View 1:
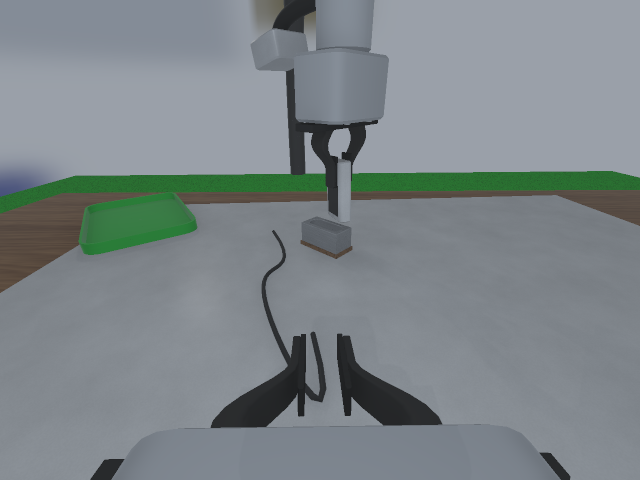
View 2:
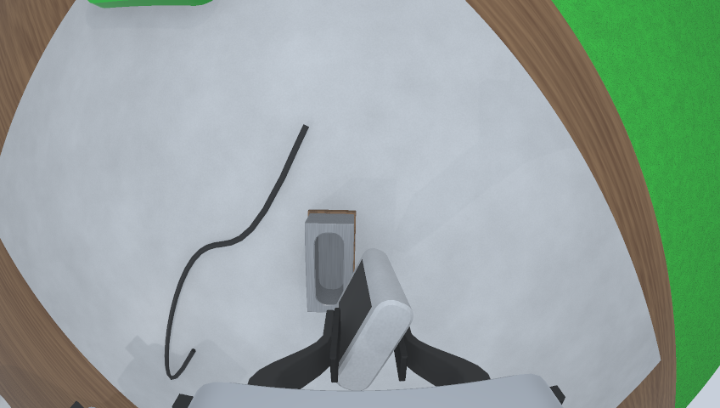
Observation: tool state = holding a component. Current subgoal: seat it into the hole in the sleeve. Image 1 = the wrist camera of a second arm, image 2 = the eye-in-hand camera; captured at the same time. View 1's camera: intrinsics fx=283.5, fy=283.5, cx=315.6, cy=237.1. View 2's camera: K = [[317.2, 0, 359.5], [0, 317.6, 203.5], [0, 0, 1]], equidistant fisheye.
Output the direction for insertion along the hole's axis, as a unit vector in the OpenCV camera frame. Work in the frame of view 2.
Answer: [-0.03, -0.20, 0.98]
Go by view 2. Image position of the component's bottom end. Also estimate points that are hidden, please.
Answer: (361, 282)
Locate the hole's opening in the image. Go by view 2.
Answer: (329, 271)
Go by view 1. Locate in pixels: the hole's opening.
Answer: (325, 224)
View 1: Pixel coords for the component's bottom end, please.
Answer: (338, 217)
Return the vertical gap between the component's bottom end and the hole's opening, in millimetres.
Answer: 4.3 mm
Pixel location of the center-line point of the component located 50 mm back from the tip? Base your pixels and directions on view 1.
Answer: (338, 170)
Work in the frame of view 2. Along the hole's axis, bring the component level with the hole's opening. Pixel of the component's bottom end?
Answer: (361, 279)
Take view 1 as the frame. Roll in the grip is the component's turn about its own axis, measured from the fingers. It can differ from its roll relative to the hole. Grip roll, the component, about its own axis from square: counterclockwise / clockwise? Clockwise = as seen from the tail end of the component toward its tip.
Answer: clockwise
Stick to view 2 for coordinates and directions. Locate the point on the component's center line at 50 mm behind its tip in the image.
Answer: (370, 335)
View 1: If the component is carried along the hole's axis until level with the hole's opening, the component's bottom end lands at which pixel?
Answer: (338, 221)
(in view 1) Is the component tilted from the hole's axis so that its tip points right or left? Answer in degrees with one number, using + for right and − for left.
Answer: 2
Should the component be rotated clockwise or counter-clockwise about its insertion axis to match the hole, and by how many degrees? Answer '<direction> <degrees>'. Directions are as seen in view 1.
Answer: counter-clockwise 25
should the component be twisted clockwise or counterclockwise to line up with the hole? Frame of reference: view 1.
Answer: counterclockwise
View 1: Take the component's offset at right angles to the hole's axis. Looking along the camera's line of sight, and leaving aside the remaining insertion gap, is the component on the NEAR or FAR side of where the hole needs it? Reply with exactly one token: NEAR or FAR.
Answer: FAR
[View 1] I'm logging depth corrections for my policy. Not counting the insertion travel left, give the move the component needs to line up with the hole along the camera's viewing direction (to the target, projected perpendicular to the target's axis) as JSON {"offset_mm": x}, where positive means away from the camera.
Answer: {"offset_mm": -9.7}
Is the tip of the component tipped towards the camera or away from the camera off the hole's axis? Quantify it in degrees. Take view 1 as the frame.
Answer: towards, 3°
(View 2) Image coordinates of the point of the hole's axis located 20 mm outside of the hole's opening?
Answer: (326, 288)
